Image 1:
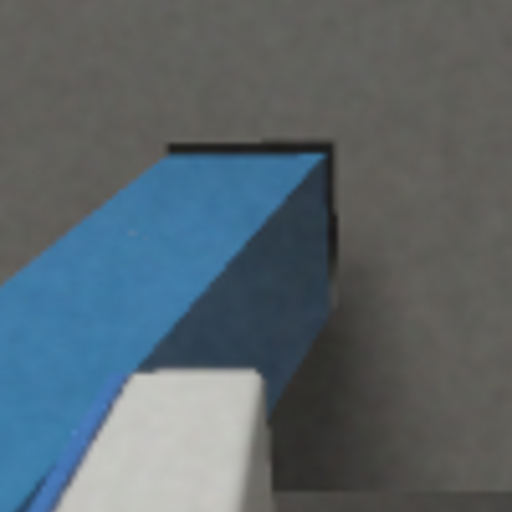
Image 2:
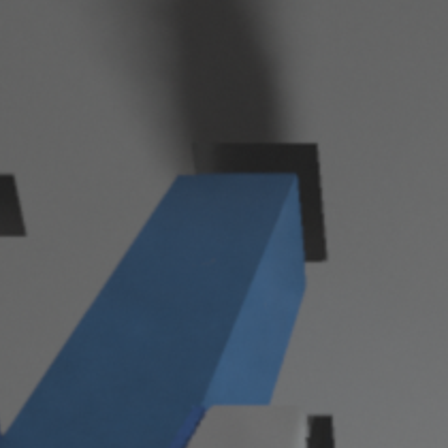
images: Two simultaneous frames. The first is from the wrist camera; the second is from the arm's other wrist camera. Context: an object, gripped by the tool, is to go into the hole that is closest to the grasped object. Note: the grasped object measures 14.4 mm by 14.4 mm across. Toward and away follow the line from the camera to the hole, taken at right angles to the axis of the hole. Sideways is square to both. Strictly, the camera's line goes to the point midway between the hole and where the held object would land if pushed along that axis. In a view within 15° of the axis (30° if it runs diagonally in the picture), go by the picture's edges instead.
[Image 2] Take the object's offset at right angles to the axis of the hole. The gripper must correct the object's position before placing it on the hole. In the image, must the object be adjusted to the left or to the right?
To the right
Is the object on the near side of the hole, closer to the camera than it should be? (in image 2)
No
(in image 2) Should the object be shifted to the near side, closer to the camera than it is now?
Yes
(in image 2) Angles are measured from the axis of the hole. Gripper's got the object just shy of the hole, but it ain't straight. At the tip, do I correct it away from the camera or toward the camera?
Toward
